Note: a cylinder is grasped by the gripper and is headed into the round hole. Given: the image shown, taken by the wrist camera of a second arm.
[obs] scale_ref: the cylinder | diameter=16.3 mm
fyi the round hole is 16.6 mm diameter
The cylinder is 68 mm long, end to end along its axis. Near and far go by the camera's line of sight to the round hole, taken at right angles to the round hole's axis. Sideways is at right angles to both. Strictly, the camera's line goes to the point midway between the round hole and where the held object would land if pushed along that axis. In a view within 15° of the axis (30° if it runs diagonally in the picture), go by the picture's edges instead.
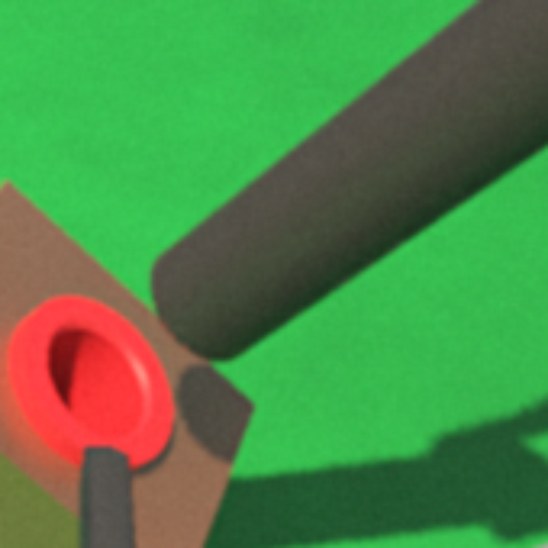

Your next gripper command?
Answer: It's lined up and straight, so guide it straight in.
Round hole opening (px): [100, 379]
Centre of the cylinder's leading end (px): [194, 309]
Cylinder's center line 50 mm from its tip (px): [524, 65]
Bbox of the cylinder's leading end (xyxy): [150, 260, 236, 359]
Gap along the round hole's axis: 19.2 mm
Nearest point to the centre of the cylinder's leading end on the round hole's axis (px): [194, 309]
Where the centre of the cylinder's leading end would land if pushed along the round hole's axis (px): [100, 379]
